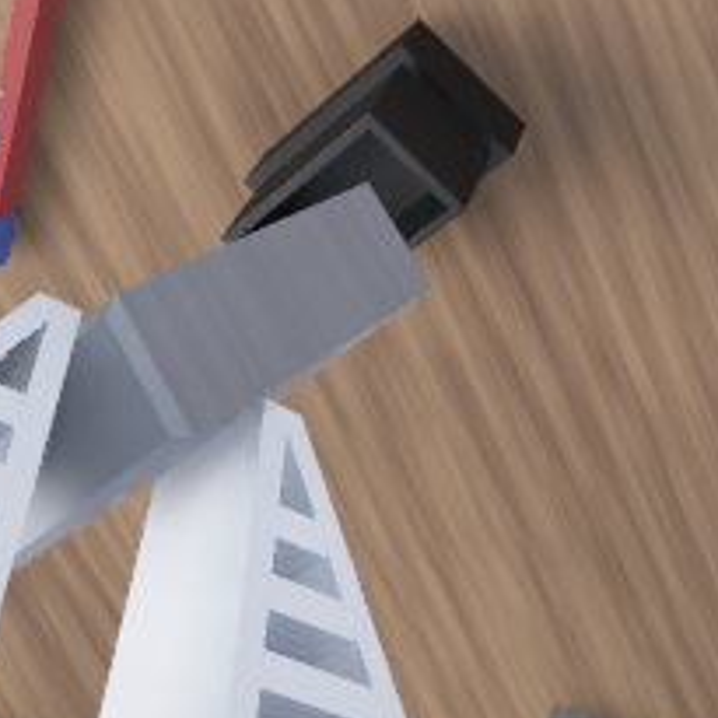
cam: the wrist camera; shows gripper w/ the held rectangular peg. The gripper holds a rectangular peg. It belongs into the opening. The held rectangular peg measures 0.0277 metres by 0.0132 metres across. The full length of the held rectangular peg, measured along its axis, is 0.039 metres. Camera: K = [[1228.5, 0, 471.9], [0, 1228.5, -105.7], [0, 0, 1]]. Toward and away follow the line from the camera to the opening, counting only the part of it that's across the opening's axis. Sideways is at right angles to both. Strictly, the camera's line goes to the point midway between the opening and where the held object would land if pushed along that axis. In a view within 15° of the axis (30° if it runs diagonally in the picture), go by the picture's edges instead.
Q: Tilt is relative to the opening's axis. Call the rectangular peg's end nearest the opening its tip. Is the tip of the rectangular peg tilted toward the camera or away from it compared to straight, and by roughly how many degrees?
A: Away from the camera, 7°
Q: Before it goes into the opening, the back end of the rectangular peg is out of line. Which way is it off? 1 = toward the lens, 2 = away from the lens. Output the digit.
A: 1
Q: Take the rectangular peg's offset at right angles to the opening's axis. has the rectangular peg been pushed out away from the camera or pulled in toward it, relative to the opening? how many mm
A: pulled in toward the camera, 8.0 mm
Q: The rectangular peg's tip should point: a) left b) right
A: a
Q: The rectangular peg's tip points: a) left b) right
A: b
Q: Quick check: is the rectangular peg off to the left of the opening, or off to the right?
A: It's off to the right.
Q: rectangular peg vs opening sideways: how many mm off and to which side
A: 2.9 mm, right
